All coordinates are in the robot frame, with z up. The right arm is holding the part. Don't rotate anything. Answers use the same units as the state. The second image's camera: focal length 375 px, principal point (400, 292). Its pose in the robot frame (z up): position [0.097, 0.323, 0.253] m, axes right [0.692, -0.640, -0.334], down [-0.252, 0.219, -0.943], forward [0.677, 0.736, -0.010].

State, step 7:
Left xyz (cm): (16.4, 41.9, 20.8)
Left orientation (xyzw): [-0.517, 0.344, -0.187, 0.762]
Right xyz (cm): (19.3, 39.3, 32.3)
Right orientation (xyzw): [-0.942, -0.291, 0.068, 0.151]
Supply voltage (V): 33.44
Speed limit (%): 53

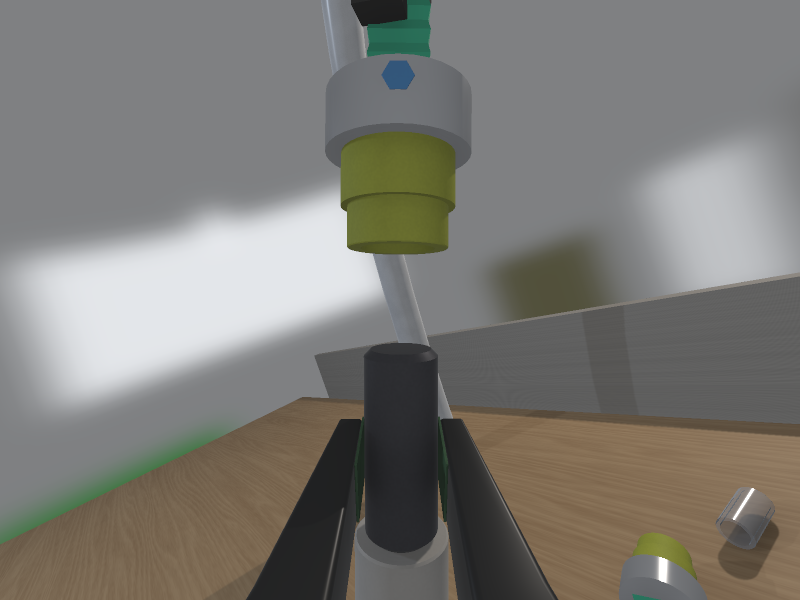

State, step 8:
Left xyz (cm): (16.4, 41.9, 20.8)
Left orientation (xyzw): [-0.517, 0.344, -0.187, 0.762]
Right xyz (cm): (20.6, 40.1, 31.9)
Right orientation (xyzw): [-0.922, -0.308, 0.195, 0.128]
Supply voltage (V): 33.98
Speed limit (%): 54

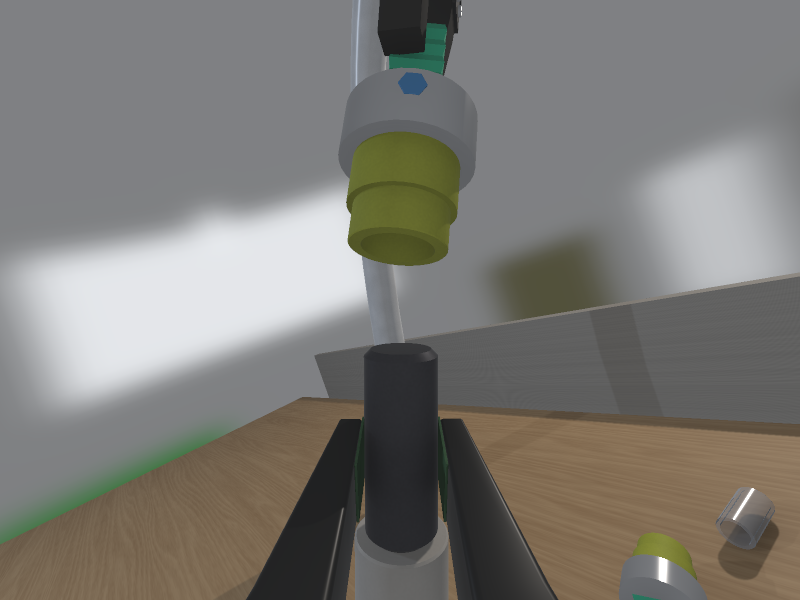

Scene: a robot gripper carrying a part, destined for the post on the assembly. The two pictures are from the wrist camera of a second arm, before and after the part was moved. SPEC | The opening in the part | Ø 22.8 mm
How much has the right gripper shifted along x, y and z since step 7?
(1.3, 0.8, -0.4)
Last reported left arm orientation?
[-0.517, 0.344, -0.187, 0.762]
